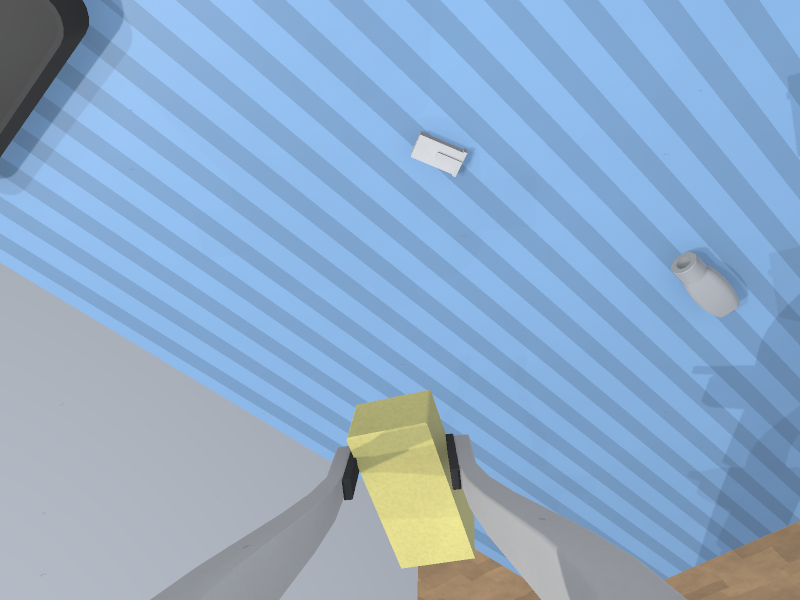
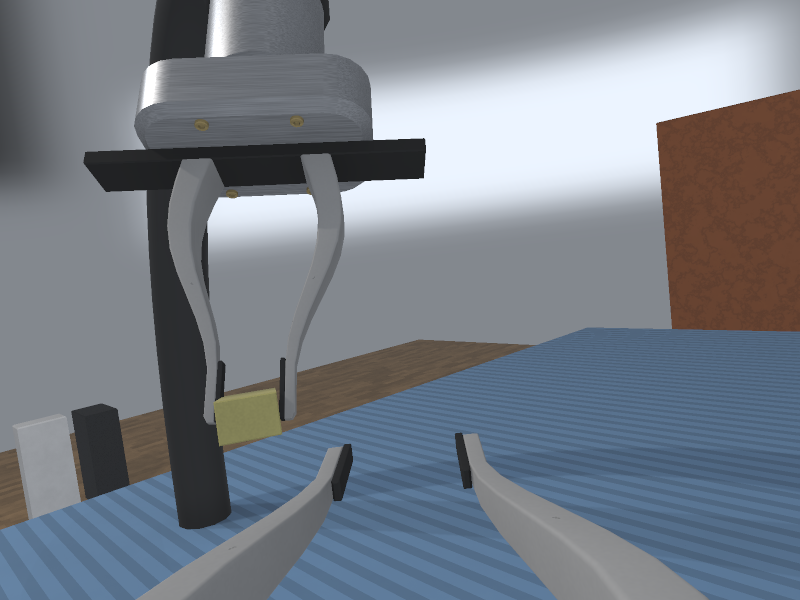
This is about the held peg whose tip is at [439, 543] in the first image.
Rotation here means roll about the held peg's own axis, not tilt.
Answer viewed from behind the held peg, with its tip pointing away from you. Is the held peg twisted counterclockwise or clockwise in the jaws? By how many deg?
clockwise, 6°
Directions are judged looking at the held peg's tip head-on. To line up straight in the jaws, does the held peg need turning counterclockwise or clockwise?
clockwise
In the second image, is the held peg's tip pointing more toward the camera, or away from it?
toward
